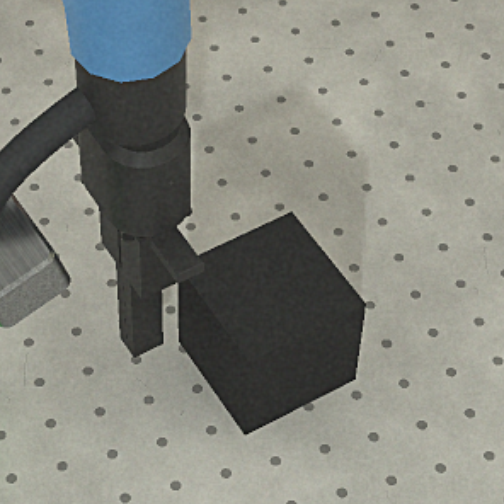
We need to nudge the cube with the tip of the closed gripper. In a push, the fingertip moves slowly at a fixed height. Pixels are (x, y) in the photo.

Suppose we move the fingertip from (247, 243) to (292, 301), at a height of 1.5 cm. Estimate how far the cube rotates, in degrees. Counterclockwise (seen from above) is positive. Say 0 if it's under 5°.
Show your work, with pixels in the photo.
In the photo, it goes mostly down.
The center of mass is at (268, 323). Projected to the push's height, it's at (267, 340).
The push's line passes right of the center of mass.
Pushing down, right of the center of mass, turns it clockwise.
Answer: -20
